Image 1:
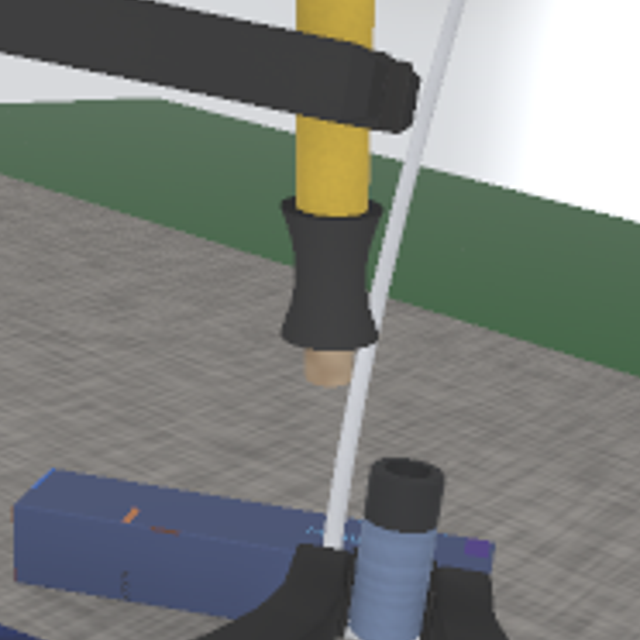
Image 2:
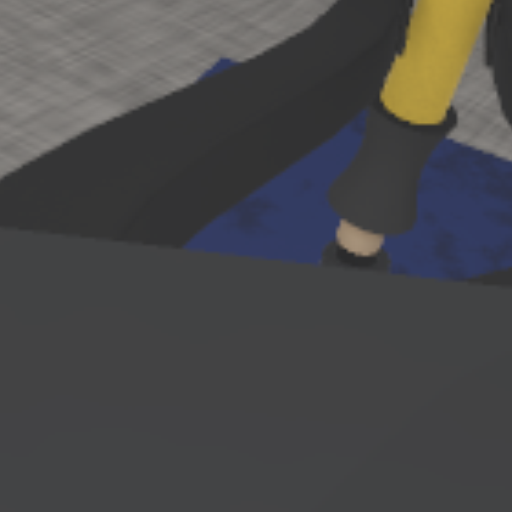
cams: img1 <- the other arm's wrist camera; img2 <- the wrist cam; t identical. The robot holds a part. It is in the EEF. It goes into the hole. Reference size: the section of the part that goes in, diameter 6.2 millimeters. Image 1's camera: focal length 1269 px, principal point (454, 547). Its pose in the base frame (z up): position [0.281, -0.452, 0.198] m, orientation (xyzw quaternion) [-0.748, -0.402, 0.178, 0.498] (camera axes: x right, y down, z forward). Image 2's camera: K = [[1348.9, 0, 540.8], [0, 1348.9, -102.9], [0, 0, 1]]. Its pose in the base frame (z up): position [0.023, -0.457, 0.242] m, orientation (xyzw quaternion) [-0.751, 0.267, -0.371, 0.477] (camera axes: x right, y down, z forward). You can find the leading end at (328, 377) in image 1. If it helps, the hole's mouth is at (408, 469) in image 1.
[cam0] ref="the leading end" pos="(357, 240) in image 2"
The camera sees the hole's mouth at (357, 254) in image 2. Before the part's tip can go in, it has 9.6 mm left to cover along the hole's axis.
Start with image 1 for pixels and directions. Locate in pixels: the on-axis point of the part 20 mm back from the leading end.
(331, 222)
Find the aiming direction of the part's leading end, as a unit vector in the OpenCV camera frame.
[-0.07, 0.87, 0.49]
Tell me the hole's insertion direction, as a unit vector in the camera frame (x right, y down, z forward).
[-0.16, 0.92, 0.36]
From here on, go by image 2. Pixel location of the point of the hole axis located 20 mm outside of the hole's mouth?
(383, 131)
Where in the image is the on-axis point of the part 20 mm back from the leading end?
(407, 117)
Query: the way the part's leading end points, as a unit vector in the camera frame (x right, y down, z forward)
[-0.36, 0.88, 0.31]
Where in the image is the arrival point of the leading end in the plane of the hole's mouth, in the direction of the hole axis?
(345, 302)
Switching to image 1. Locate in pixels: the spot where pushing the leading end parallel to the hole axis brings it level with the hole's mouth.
(319, 448)
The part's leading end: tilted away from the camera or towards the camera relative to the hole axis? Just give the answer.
away
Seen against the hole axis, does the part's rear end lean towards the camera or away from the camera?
towards
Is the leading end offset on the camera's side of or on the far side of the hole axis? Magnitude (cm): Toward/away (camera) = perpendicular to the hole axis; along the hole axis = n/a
0.3 cm to the far side
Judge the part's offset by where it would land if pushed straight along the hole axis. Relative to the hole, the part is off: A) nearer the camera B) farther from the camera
B
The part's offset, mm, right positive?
-12 mm
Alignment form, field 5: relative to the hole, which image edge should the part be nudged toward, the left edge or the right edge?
Right edge
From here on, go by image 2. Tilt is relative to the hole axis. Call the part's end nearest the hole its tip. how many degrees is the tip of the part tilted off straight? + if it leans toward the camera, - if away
-3°
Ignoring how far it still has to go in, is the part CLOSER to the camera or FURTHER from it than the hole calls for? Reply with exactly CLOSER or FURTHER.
CLOSER
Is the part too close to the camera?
Yes.
